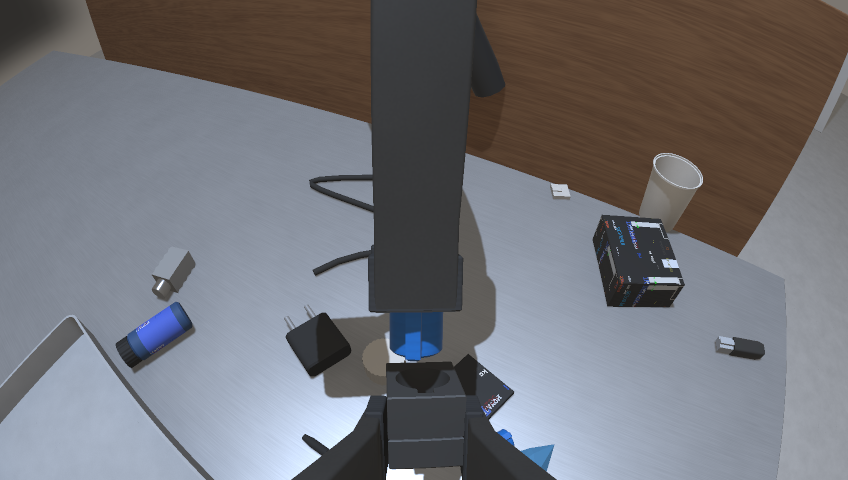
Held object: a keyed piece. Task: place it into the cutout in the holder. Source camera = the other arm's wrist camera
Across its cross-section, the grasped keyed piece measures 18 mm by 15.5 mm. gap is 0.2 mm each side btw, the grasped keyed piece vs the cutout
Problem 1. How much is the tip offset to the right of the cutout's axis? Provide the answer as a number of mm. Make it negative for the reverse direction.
-2.0
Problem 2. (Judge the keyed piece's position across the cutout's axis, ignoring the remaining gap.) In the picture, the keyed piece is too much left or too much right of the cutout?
Too much left
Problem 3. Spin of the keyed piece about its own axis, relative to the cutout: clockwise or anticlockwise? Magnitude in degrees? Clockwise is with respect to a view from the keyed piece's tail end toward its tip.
9° clockwise
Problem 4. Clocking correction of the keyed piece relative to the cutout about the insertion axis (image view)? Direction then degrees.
CCW 9 deg
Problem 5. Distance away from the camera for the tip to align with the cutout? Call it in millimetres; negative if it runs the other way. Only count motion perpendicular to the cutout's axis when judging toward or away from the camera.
-2.9
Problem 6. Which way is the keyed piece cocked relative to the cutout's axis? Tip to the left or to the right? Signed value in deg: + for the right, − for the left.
0
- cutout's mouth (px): [422, 377]
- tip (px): [416, 349]
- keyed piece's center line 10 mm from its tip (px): [416, 317]
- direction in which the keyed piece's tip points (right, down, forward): [-0.01, 1.00, 0.09]
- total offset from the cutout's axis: 3.5 mm
